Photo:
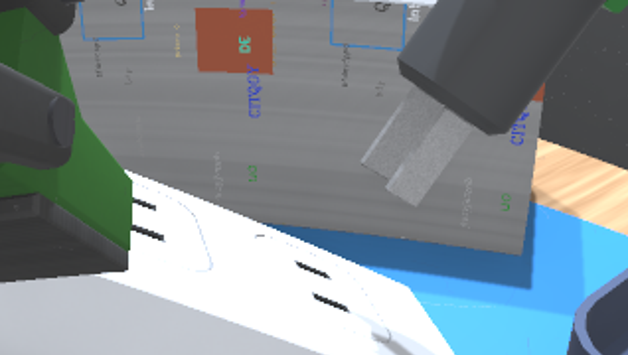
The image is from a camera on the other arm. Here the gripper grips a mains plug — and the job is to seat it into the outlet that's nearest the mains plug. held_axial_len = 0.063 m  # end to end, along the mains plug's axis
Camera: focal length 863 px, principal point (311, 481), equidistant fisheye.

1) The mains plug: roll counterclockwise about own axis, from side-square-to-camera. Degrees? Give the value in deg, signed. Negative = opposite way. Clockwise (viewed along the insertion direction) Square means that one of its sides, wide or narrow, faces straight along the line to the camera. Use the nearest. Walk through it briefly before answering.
Across its tip, its midline runs from (372, 176) to (399, 192)
Square to the camera, that would run from (371, 174) to (401, 195)
So it's rolled about 30° counterclockwise
So: 30
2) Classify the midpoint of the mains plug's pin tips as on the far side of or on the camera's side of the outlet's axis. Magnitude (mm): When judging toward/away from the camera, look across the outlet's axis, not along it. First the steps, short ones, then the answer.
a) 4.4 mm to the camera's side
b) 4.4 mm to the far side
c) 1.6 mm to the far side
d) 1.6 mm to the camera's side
Tip at (386, 184), outlet at (321, 285)
Gap along the axis ≈ 23.7 mm
Pushed straight in, it lands at (318, 292)
Its miss has a component of 7.4 px towards the camera
Scale that way ≈ 1.68 px/mm
Offset = 7.4 / 1.68 = 4.4 mm
So: a
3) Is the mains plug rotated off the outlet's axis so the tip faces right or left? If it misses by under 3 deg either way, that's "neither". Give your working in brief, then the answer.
Tip at (386, 184)
30 mm back along its center line: (485, 46)
If it were straight, that would be at (479, 41)
The difference has a component of 7.5 px right
At about 5.98 px/mm, that's 7.5 / 5.98 = 1.3 mm
Its rear end leans asin(1.3 / 30) = 2° that way, so its tip points left
So: neither
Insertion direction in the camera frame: [-0.50, 0.72, 0.49]
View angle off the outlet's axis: 72 deg
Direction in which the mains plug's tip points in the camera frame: [-0.54, 0.72, 0.44]
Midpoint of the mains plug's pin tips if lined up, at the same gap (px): (388, 181)
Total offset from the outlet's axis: 4.4 mm
